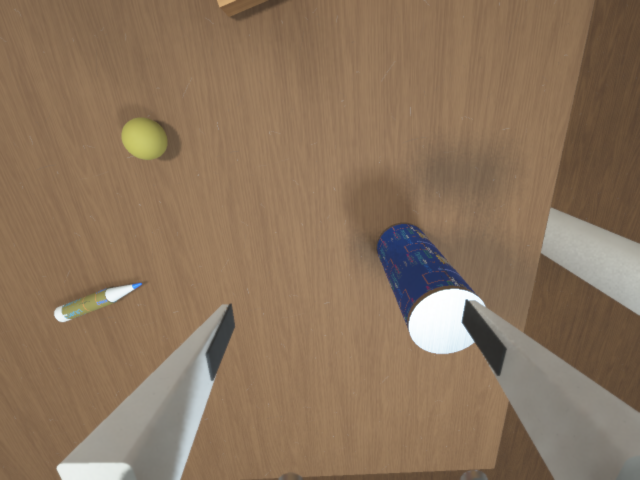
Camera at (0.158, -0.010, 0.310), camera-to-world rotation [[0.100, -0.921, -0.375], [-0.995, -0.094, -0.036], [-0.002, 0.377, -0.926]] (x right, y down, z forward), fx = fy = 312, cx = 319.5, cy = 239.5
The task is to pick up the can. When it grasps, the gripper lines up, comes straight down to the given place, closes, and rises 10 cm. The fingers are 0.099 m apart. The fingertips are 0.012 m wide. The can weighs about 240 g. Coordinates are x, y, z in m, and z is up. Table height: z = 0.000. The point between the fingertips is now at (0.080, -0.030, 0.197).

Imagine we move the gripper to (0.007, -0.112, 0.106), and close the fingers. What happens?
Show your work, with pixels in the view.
Open fingertips: (366, 331) and (490, 329)
Their height above the table: 0.106 m
Way in: clear.
The fingers overlap it by 0.028 m from their tips.
They meet a corner or a slope.
That's too steep for friction to hold.
Answer: It slips out as the fingers close.
